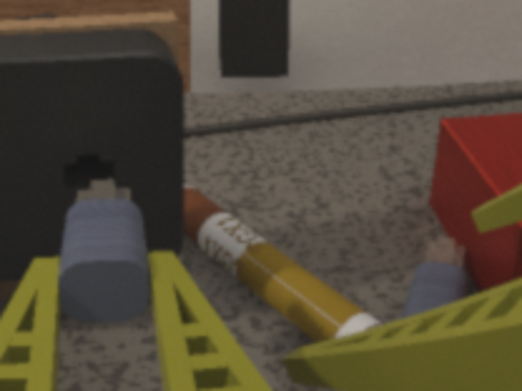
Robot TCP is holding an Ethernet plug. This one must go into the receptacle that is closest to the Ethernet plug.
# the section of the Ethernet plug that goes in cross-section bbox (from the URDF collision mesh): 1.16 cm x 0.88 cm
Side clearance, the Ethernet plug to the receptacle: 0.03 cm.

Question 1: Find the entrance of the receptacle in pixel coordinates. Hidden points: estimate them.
(89, 175)
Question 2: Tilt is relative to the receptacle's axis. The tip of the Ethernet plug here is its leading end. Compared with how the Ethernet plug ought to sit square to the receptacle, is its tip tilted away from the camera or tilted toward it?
Away from the camera
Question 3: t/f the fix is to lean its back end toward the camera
false
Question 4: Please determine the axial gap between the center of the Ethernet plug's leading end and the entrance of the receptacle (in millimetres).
13.3 mm
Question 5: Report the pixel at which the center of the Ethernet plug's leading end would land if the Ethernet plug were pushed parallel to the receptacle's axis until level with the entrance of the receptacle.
(101, 175)
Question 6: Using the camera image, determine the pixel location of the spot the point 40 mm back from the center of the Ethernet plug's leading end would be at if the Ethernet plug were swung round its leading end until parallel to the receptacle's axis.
(117, 309)
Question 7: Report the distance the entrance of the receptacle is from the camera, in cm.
18.2 cm
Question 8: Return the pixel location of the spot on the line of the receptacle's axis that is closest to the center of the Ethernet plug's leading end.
(91, 202)
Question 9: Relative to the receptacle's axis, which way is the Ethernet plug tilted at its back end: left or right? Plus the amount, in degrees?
left, 2°
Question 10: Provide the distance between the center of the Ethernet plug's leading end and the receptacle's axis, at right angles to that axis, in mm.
2.9 mm
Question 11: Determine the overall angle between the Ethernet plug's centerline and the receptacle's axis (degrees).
11°
